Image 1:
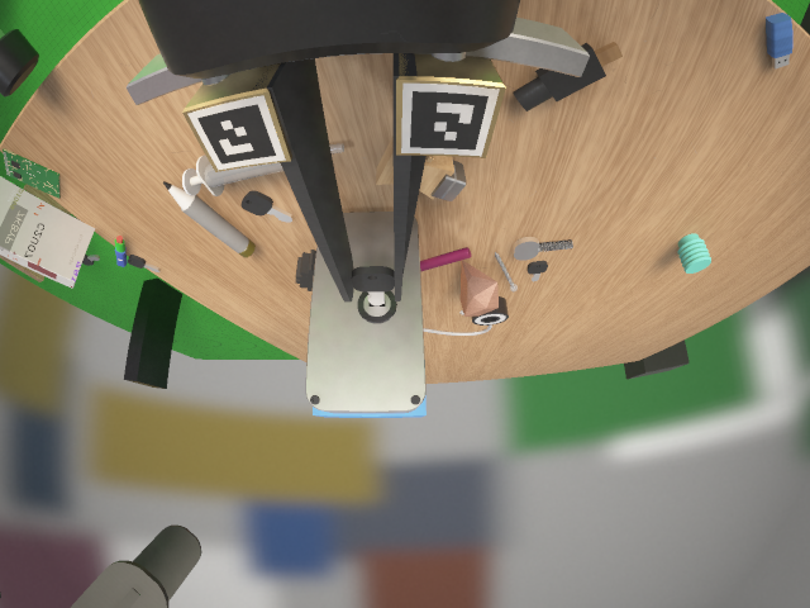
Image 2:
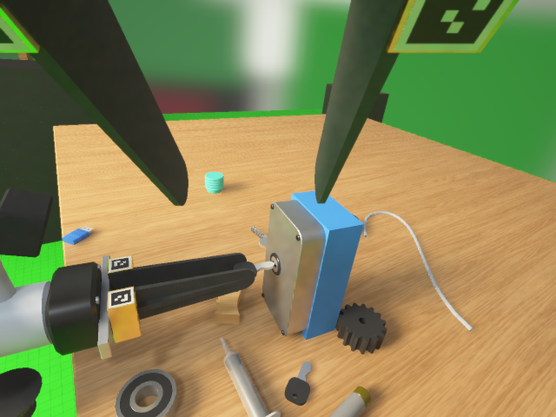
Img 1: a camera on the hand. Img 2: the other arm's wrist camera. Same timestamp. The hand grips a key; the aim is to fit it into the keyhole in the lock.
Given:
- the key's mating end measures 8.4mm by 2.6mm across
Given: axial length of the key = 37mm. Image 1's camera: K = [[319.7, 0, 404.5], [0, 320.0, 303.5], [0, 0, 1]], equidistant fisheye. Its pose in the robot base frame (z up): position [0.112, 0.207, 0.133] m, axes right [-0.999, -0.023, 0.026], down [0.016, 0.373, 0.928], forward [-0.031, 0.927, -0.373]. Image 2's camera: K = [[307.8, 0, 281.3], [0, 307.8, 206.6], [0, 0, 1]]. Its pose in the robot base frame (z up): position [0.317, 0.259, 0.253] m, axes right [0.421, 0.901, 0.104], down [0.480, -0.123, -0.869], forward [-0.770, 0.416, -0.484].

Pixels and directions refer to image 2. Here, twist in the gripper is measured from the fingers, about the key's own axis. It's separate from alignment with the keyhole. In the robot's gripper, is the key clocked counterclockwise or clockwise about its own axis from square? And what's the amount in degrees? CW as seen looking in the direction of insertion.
0°
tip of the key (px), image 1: [376, 303]
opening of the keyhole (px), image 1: [377, 303]
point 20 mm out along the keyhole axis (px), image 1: [374, 287]
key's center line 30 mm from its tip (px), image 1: [373, 277]
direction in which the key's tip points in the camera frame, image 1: [-0.03, 0.37, 0.93]
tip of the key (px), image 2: [274, 264]
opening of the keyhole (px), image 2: [274, 264]
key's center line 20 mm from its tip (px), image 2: [253, 268]
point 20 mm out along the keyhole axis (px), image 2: [254, 268]
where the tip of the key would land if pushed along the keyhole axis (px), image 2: [274, 264]
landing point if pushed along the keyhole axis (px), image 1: [376, 303]
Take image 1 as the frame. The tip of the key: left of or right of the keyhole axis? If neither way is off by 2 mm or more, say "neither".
neither
